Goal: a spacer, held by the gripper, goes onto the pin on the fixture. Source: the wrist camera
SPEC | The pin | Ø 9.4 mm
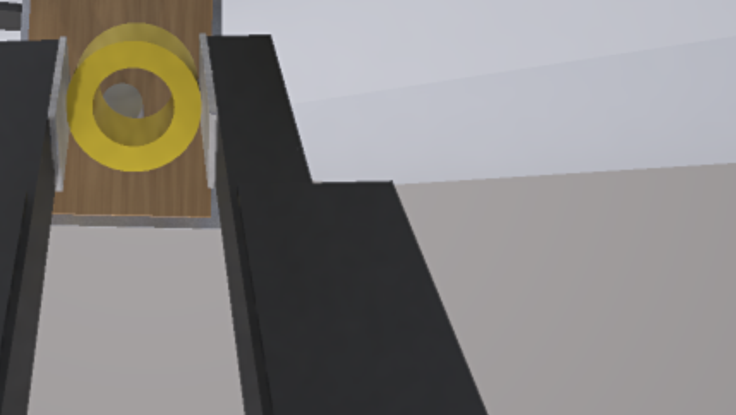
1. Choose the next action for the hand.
Tilt the spacer's rear end 27° up in the image, pivoting on its leading end. Move the spacer 3.9 mm left. Then slide it straight on.
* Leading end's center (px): (136, 82)
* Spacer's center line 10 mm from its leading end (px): (134, 95)

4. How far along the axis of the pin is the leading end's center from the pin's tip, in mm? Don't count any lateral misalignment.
Hard to tell when looking along the axis: probably 14 to 34 mm. A side view would help.
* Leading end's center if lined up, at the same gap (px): (118, 88)
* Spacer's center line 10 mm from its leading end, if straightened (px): (135, 72)
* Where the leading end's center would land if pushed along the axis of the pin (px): (138, 98)
